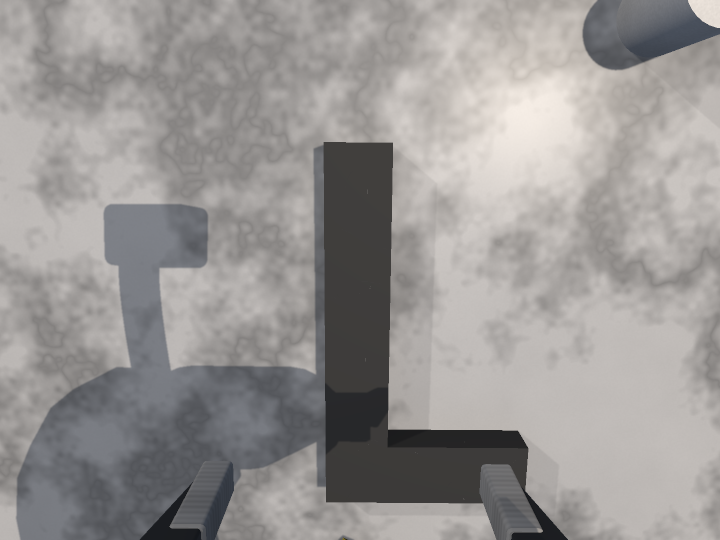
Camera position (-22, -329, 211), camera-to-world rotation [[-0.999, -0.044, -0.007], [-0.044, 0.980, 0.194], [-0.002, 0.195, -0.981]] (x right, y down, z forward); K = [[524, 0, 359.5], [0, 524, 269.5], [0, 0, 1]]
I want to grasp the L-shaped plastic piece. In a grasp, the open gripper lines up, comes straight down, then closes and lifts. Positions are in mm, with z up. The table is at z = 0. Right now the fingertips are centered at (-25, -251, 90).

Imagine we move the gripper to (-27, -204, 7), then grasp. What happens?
A finger hits the L-shaped plastic piece on the way in.

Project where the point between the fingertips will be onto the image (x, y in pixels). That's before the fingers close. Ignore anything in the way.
(358, 464)

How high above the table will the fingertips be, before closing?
7 mm

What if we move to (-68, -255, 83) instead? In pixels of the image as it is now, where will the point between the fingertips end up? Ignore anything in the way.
(518, 455)

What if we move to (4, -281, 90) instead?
(246, 362)

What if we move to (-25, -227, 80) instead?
(353, 533)
